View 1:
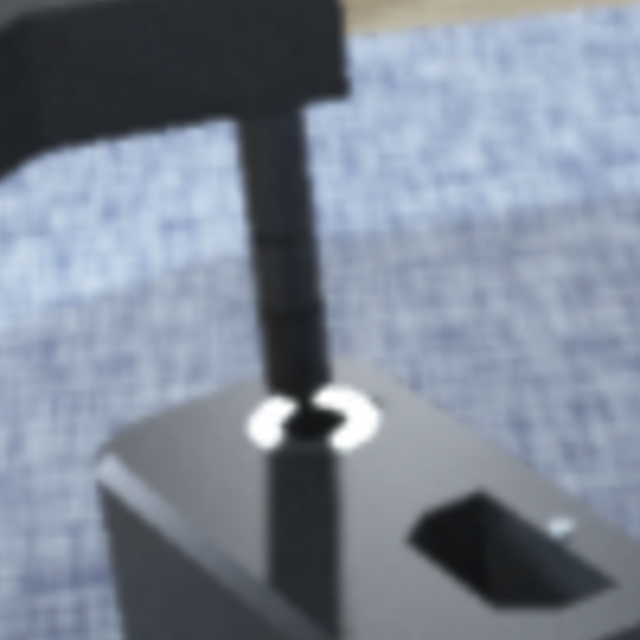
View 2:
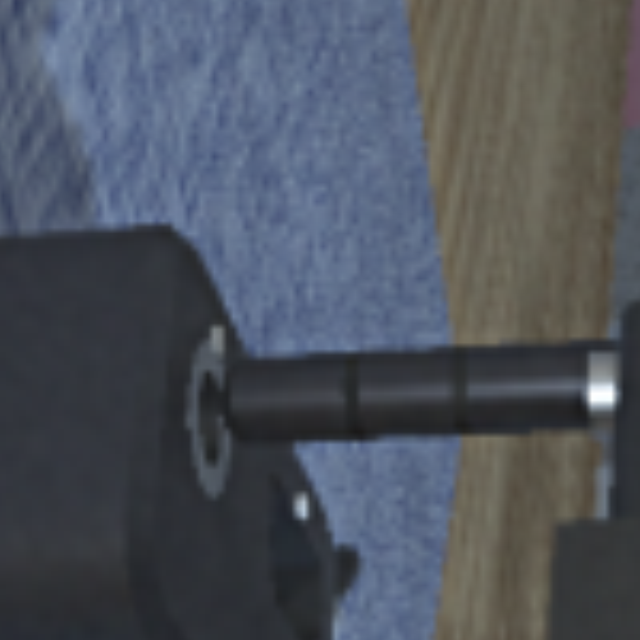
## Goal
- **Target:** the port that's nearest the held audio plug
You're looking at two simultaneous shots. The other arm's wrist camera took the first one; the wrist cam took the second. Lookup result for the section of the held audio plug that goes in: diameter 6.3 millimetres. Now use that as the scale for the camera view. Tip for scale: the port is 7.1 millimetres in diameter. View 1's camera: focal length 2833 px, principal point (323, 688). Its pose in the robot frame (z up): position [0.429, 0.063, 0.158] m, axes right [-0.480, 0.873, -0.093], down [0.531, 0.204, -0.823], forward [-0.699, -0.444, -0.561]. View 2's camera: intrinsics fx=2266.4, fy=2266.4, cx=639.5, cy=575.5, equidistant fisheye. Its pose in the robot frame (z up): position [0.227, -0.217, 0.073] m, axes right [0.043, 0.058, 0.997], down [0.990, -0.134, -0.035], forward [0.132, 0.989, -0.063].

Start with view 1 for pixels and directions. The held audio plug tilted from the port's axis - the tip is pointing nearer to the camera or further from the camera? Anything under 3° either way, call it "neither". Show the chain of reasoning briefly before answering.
Tip at (299, 394)
20 mm back along its center line: (277, 194)
If it were straight, that would be at (277, 194)
The difference has a component of 0.0 px further from the camera
At about 4.73 px/mm, that's 0.0 / 4.73 = 0.0 mm
Its back end leans asin(0.0 / 20) = 0° that way
Answer: neither
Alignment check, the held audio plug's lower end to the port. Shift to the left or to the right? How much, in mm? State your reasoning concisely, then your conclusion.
Tip at (299, 394), port at (314, 422)
Gap along the axis ≈ 1.9 mm
Pushed straight in, it lands at (302, 412)
Its miss has a component of 10.9 px to the left
Scale that way ≈ 10.88 px/mm
Offset = 10.9 / 10.88 = 1.0 mm
Answer: 1.0 mm right
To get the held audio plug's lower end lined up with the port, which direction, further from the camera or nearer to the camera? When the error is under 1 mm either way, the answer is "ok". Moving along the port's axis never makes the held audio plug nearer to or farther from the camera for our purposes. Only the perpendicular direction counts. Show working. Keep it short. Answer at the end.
View 1: tip at (299, 394), port at (314, 422)
View 2: tip at (228, 402), port at (210, 418)
Let g be the gap along the axis, d the offset away from view 1's camera, and s the offset to the right in view 1
s ≈ -1.0 mm
In view 1 it looks 2.7 mm out along the axis: 0.88 g + 0.48 d = 2.7
In view 2 it looks -1.1 mm across the axis (down is positive): -0.82 d - 0.58 s = -1.1
Solving: g = 2.0 mm, d = 2.0 mm
Answer: nearer
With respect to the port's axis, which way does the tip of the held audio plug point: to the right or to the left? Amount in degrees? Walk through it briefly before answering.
Tip at (299, 394)
20 mm back along its center line: (277, 194)
If it were straight, that would be at (277, 194)
The difference has a component of 0.0 px to the left
At about 11.38 px/mm, that's 0.0 / 11.38 = 0.0 mm
Its back end leans asin(0.0 / 20) = 0° that way
Answer: 0°
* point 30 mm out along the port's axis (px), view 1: (280, 115)
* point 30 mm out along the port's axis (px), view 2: (625, 399)
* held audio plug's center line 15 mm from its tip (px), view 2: (436, 392)
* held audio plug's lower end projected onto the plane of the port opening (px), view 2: (202, 403)
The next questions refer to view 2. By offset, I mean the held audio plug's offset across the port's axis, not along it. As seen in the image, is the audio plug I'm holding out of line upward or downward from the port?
upward
